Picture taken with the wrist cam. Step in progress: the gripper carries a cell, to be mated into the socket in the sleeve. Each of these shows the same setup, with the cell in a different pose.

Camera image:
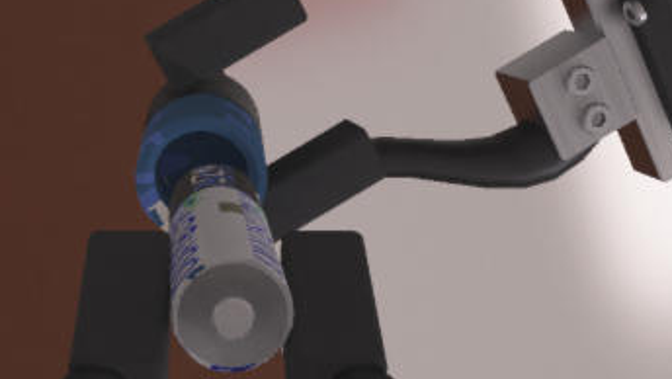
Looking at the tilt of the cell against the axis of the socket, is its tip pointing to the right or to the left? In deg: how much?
2° left
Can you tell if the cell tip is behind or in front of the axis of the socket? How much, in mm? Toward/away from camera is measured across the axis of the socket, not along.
1 mm behind
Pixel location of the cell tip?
(214, 207)
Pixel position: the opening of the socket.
(201, 180)
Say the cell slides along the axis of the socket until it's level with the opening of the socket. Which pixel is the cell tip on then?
(214, 186)

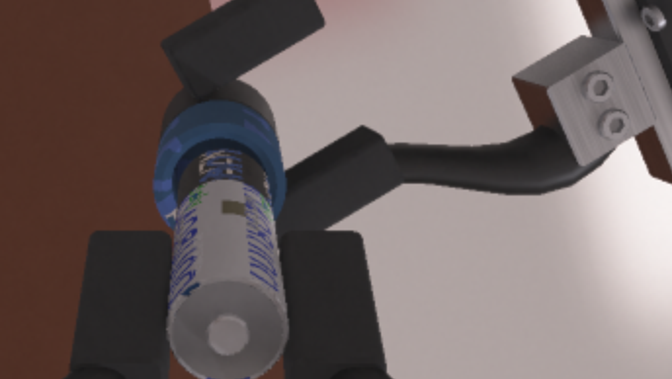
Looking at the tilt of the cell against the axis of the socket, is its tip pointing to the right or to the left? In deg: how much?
0°
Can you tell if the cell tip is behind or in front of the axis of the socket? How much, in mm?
2 mm in front
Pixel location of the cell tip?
(223, 191)
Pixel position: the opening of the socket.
(219, 187)
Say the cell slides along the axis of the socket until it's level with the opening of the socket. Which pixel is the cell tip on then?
(223, 174)

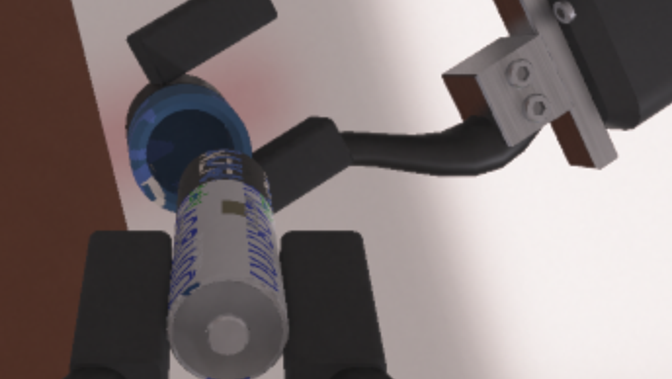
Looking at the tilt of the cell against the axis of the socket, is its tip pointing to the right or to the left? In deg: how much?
5° right
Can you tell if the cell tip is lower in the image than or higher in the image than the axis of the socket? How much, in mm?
1 mm lower
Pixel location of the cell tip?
(223, 191)
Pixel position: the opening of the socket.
(191, 154)
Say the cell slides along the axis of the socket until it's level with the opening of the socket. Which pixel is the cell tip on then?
(208, 161)

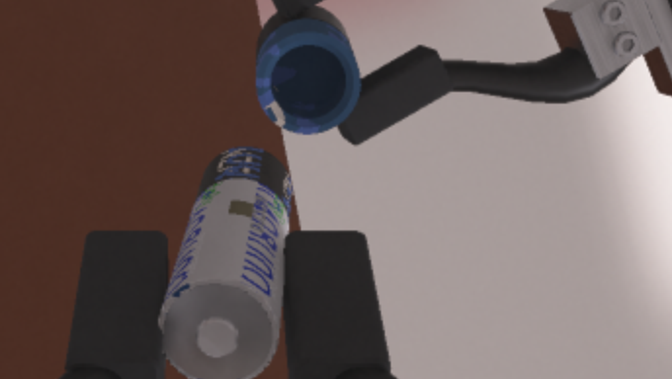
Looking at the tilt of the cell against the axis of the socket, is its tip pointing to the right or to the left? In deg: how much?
3° right
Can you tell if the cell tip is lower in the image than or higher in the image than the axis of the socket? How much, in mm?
0 mm
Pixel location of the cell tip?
(246, 189)
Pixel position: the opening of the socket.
(308, 84)
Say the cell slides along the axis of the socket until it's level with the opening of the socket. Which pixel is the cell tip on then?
(249, 85)

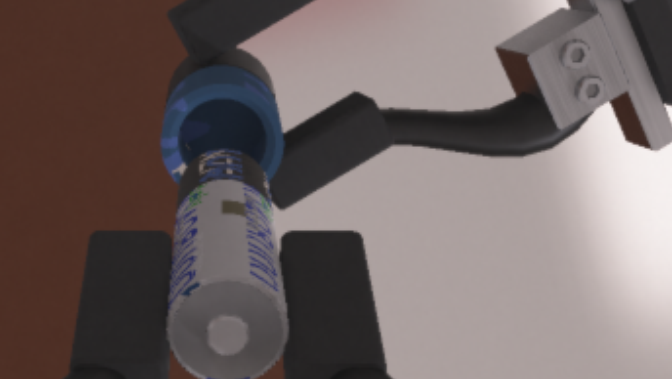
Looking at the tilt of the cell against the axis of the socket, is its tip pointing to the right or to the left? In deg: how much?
0°
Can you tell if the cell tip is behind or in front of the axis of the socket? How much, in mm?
0 mm
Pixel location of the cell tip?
(223, 191)
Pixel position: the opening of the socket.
(222, 144)
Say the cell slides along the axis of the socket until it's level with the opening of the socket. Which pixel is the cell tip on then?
(222, 144)

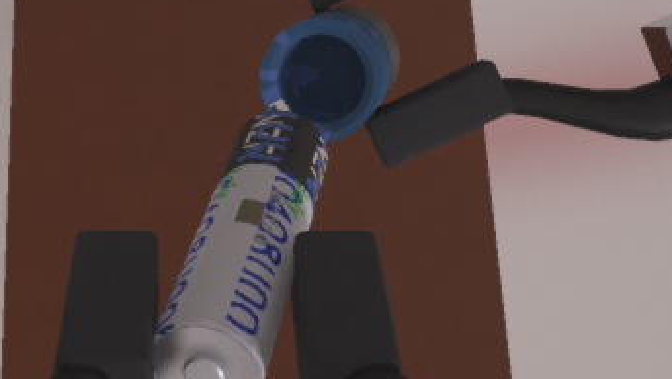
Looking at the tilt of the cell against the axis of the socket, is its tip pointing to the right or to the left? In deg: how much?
0°
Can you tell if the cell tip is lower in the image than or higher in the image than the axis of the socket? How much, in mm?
6 mm lower
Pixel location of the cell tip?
(282, 150)
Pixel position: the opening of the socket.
(320, 80)
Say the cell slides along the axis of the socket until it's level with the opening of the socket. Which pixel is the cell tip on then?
(316, 116)

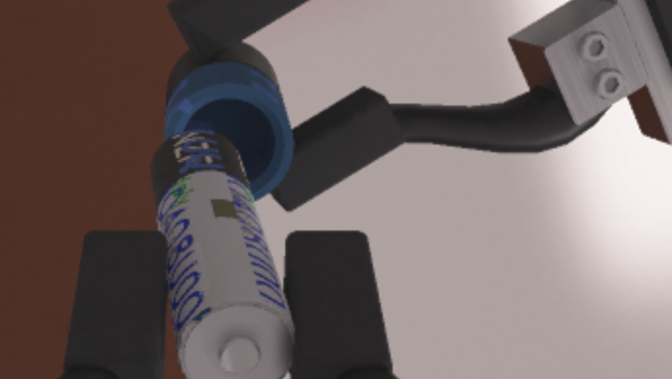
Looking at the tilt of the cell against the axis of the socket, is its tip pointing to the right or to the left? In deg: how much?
5° left
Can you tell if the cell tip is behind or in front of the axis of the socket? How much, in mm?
2 mm in front
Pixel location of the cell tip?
(196, 170)
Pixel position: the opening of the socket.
(228, 146)
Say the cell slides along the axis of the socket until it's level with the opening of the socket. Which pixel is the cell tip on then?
(195, 138)

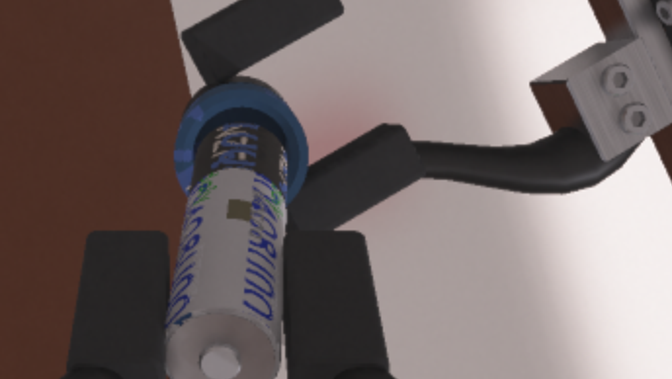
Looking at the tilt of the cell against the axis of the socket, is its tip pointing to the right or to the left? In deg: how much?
4° right
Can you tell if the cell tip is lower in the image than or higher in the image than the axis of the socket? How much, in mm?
0 mm
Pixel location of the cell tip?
(241, 163)
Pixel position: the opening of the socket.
(241, 157)
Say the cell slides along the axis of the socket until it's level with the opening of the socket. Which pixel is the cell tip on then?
(240, 155)
